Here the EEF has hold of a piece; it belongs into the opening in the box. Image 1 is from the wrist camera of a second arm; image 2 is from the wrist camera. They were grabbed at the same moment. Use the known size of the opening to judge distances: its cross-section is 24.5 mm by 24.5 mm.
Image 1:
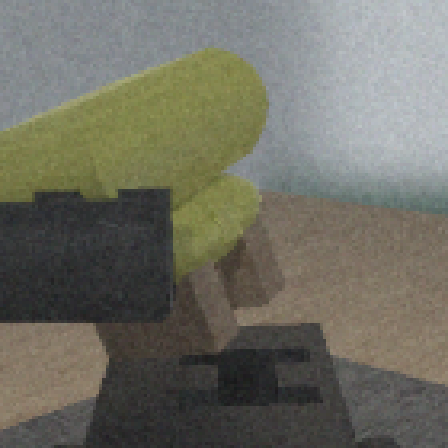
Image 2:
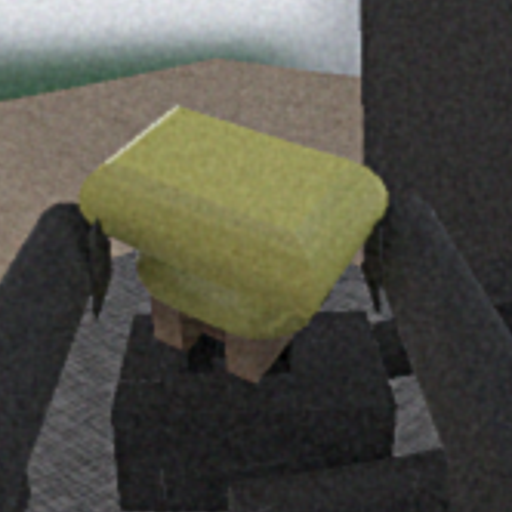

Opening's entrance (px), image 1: (247, 375)
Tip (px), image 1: (199, 325)
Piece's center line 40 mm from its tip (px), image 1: (115, 115)
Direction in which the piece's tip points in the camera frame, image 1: [0.35, 0.93, 0.12]
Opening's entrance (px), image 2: (237, 346)
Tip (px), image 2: (236, 326)
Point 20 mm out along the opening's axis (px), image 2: (236, 269)
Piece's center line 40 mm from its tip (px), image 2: (231, 183)
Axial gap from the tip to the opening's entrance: 10.0 mm
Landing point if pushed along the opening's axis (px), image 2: (236, 365)
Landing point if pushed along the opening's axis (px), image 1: (201, 376)
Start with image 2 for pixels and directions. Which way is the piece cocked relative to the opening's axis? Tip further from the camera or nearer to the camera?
Further
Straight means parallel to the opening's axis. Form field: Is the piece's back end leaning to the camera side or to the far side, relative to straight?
The back end leans 19° to the camera side.
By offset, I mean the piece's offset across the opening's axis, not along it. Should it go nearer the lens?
No
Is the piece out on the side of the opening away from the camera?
No
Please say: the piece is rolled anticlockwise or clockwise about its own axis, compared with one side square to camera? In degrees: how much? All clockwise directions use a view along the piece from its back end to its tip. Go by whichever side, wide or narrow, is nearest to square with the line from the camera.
Clockwise, 33°
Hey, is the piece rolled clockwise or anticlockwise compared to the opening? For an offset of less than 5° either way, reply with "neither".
Clockwise
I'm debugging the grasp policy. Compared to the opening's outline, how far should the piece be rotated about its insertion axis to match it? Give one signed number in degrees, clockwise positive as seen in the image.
-32°
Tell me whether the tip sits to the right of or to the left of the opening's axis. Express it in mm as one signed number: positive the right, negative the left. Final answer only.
-0.3
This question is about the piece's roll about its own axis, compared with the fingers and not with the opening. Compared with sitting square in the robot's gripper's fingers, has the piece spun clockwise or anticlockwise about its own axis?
Clockwise
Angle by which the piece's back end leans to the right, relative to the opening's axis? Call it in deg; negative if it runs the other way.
-1
